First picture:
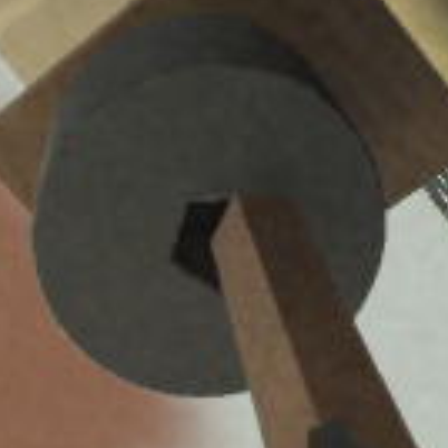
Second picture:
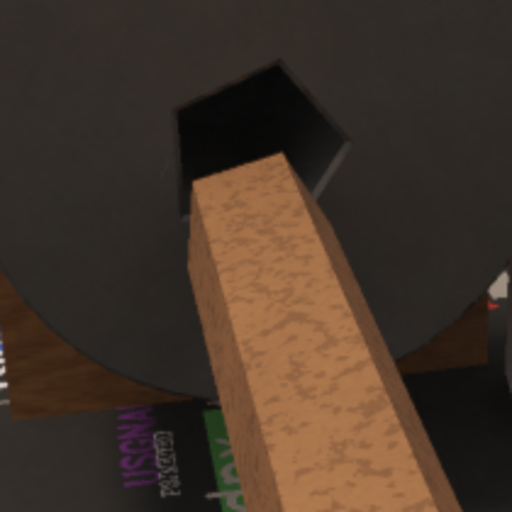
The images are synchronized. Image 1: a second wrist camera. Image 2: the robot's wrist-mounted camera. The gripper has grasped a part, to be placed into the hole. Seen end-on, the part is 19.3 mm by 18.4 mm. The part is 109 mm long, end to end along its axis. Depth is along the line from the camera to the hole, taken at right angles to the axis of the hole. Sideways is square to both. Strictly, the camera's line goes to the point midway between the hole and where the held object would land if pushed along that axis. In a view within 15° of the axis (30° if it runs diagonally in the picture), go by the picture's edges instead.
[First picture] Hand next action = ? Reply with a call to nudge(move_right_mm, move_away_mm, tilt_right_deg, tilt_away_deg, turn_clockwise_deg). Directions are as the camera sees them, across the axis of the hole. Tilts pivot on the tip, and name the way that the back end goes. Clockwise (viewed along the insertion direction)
nudge(-7.9, 1.6, -1, 1, -7)
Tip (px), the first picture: (256, 232)
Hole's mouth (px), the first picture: (221, 242)
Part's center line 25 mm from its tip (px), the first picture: (274, 277)
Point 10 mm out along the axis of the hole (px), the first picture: (225, 260)
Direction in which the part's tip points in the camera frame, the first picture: [0.01, -0.49, 0.87]
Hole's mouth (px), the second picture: (254, 155)
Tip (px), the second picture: (252, 224)
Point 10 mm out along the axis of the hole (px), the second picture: (264, 179)
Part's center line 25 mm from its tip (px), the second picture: (279, 301)
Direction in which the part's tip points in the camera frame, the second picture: [0.01, -0.53, 0.85]
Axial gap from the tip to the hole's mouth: 3.8 mm
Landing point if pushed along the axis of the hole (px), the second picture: (249, 214)
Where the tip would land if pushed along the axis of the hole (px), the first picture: (254, 225)
